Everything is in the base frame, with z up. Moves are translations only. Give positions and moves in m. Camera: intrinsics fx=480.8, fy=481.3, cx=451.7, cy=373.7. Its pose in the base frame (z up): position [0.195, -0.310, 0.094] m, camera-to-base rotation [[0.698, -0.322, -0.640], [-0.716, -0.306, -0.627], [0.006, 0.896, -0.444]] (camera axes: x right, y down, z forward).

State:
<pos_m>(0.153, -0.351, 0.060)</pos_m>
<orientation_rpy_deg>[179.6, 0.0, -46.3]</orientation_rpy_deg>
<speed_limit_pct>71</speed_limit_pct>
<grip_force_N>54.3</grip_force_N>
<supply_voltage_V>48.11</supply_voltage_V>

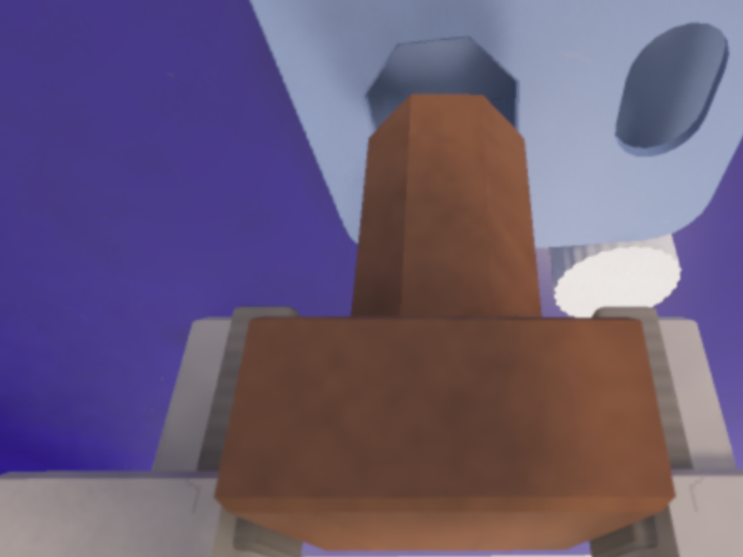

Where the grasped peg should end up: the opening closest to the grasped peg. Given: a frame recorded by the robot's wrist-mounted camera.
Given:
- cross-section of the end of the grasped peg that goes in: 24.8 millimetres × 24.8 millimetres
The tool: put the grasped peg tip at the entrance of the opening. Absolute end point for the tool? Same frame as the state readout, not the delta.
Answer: (0.153, -0.350, 0.050)
